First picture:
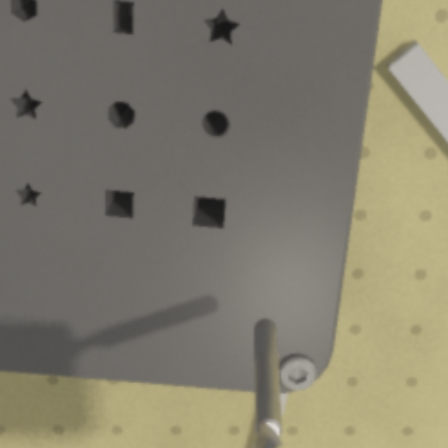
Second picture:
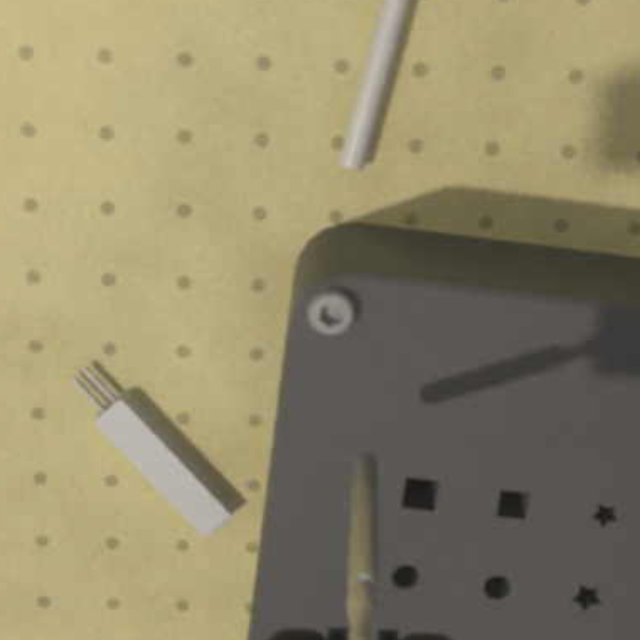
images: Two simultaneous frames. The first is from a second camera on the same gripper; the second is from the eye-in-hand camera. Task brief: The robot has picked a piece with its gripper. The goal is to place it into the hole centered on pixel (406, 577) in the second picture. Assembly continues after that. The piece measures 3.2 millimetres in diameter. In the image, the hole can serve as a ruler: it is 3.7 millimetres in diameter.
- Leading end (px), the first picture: (265, 327)
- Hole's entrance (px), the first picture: (214, 124)
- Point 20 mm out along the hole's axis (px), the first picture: (203, 169)
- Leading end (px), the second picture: (365, 462)
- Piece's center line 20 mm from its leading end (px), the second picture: (363, 556)
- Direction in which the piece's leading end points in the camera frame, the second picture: [0.02, -0.27, 0.96]
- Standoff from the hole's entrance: 13.5 mm
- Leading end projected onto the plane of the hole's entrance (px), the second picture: (363, 414)
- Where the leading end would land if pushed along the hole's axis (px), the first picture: (266, 285)
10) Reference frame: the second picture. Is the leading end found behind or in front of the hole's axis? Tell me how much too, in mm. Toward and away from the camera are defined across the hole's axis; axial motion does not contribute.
26.3 mm in front
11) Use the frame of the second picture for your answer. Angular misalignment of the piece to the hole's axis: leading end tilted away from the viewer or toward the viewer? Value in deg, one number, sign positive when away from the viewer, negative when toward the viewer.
0
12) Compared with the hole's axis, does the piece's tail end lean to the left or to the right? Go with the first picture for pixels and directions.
Right
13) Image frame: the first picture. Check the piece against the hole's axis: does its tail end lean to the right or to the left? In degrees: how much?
2° right
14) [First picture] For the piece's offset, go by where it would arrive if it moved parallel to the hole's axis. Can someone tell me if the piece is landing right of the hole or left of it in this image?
It's landing right of it.
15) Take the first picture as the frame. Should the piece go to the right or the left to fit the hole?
It should go to the left.
